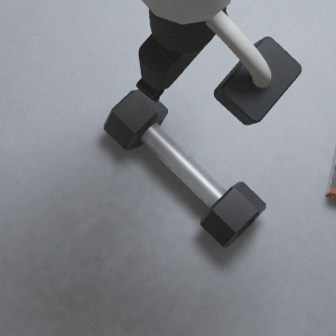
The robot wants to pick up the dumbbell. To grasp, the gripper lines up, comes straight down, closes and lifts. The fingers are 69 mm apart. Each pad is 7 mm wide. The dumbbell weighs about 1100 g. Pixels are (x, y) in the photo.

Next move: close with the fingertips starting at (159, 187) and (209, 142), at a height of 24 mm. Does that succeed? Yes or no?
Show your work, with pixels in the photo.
Way in: clear.
The fingers overlap it by 15 mm from their tips.
Width at the pads: 23 mm
Once gripped, the pads press on it head-on.
Weight: about 1100 g
Center of mass: (183, 165), 1 mm horizontally from the middle of where it's gripped
The pads can hold that.
Answer: Yes
